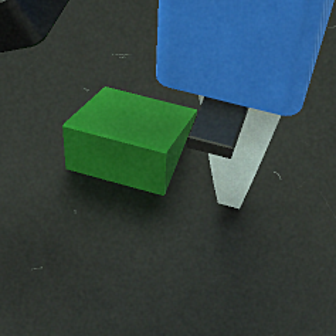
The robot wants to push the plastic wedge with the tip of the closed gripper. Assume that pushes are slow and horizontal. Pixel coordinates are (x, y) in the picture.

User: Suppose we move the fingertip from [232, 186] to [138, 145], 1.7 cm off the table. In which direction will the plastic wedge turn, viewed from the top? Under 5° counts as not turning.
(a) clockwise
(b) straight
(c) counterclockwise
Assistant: a
